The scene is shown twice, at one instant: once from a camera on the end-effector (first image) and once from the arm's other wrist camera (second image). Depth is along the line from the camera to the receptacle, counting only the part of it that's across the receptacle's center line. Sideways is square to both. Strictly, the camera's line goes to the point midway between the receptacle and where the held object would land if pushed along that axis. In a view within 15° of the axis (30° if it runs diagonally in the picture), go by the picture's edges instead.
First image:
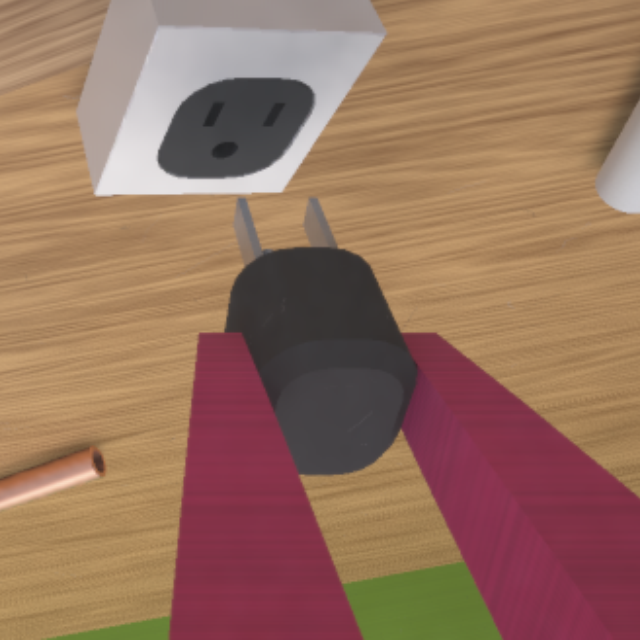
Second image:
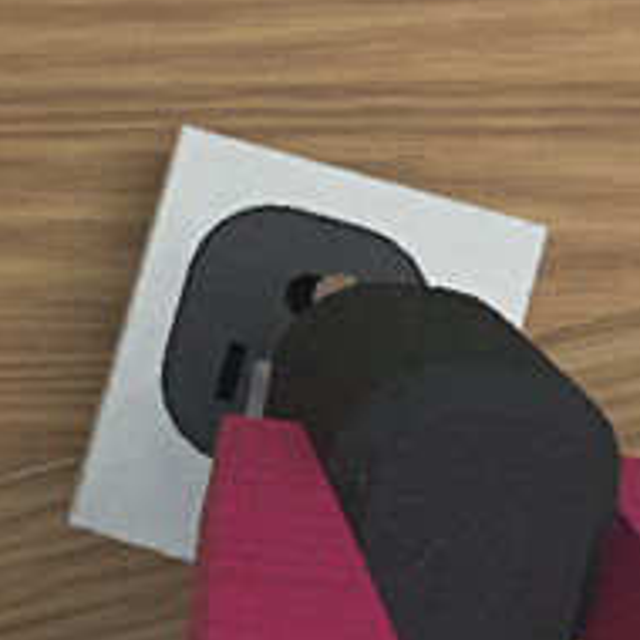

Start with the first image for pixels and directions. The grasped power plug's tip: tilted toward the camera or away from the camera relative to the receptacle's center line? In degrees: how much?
away, 21°
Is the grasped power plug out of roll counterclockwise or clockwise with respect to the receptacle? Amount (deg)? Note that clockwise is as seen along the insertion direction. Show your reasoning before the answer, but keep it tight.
Across its tip, its midline runs from [231, 232] to [308, 232]
Matched to the receptacle, that would run from [232, 227] to [307, 237]
So it's rolled about 9° counterclockwise
Answer: counterclockwise, 9°
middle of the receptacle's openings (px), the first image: [234, 131]
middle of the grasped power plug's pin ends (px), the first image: [270, 232]
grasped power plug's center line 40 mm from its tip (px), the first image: [325, 401]
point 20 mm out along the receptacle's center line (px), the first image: [263, 214]
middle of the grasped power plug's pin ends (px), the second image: [326, 348]
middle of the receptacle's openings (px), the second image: [295, 345]
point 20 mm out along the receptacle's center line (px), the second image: [320, 347]
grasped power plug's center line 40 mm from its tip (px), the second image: [455, 531]
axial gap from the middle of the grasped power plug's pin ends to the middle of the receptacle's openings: 24.2 mm
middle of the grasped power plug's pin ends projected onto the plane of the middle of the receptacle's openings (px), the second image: [295, 345]
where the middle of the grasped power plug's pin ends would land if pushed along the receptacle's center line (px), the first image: [234, 131]
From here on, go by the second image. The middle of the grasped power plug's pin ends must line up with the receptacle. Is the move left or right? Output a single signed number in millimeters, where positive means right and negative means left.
0.0
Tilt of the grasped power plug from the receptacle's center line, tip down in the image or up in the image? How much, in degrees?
up, 20°
